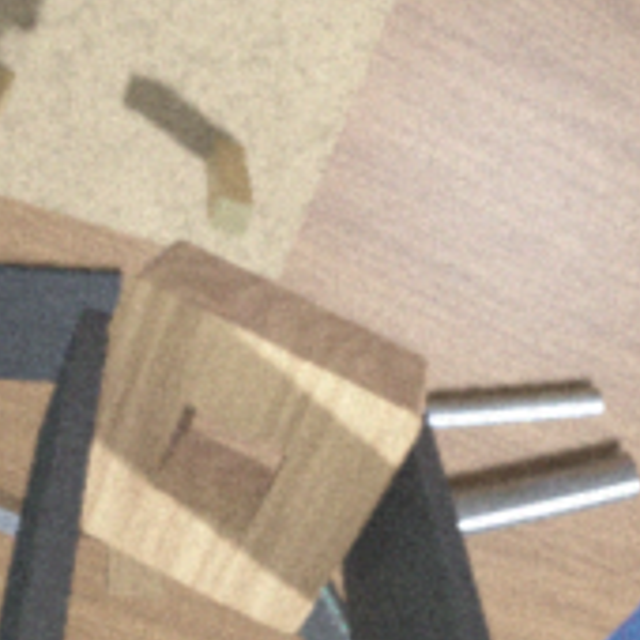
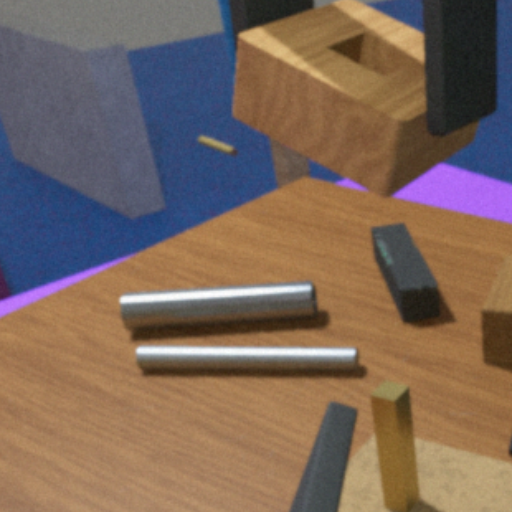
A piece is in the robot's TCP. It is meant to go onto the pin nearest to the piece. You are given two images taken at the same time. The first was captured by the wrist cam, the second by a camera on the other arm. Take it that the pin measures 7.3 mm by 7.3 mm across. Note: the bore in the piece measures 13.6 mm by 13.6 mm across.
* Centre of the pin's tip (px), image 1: (231, 217)
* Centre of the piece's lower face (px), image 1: (250, 411)
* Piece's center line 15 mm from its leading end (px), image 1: (220, 464)
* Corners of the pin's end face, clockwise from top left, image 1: (220, 196), (254, 207), (241, 238), (208, 227)
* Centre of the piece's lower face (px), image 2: (359, 128)
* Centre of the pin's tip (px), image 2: (389, 390)
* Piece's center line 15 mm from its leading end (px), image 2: (372, 62)
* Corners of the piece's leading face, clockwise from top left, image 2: (228, 115), (338, 68), (476, 139), (386, 201)
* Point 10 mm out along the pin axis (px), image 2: (385, 357)
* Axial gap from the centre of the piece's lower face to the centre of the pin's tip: 6.74 cm
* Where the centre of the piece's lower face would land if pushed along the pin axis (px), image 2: (389, 390)
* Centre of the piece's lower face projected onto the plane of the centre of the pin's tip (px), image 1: (231, 217)
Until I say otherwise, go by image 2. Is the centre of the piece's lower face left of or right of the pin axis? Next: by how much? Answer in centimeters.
0.00 cm
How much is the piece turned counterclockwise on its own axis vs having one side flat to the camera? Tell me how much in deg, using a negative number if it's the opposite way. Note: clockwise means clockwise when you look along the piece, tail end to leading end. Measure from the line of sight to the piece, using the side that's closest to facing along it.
-29
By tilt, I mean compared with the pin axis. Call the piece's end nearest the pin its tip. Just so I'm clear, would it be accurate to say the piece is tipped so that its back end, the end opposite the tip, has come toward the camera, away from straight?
Yes
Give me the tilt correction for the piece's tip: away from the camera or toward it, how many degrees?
Toward the camera, 12°
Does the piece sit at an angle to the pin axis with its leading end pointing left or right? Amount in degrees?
Left, 15°
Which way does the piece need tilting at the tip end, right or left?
Right
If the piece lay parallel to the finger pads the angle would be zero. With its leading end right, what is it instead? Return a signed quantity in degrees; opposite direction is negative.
-20
